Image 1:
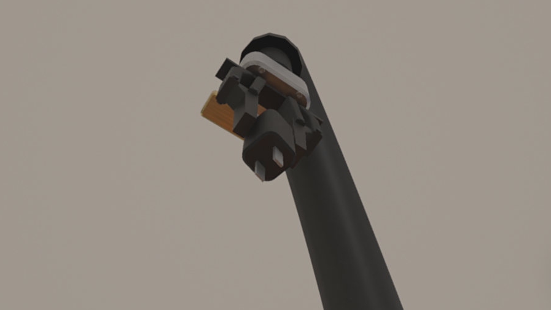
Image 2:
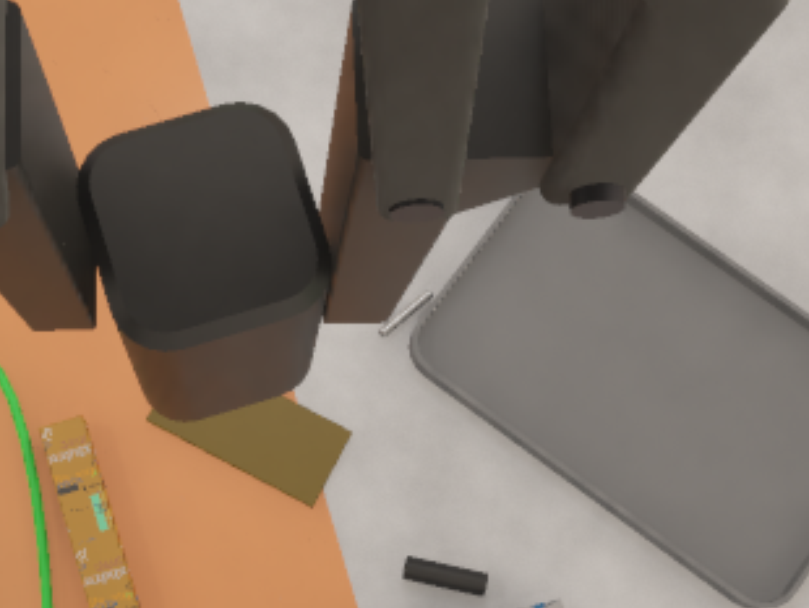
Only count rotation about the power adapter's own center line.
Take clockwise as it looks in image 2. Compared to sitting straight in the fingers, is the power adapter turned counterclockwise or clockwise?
Counterclockwise
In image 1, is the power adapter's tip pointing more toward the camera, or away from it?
Toward
